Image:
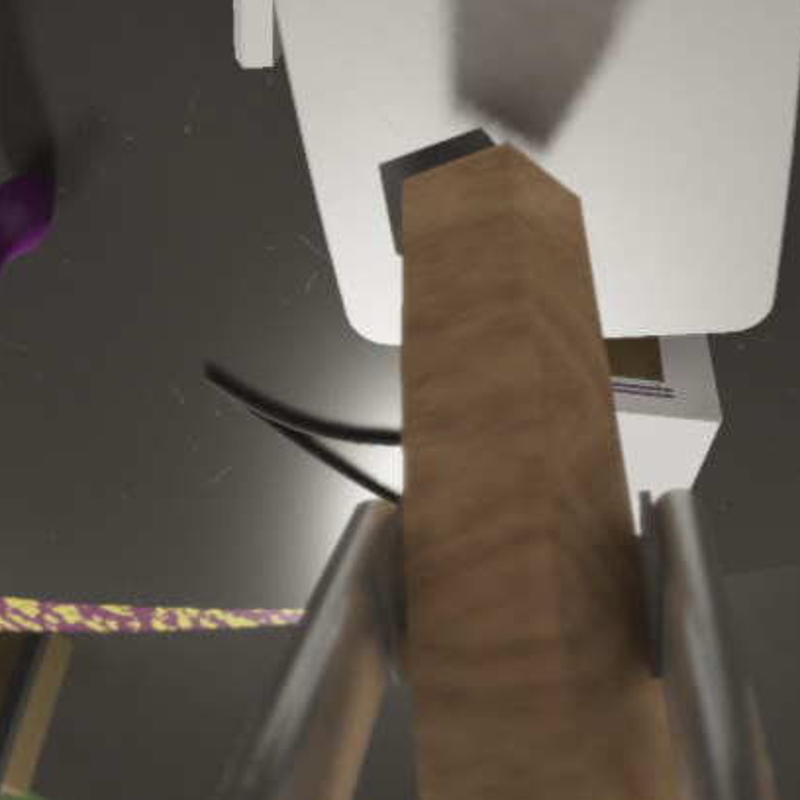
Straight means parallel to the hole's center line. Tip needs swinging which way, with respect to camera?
Away from the camera.
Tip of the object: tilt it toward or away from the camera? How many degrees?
Away, 13°
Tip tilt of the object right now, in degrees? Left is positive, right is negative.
+9°
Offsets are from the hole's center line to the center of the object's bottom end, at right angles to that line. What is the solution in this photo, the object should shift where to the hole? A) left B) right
A
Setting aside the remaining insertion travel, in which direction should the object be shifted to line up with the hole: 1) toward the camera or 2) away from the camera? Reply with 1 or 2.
2
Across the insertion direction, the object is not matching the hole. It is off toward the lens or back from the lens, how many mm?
Toward the lens, 8.8 mm.
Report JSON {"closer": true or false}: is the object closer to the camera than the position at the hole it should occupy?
{"closer": true}
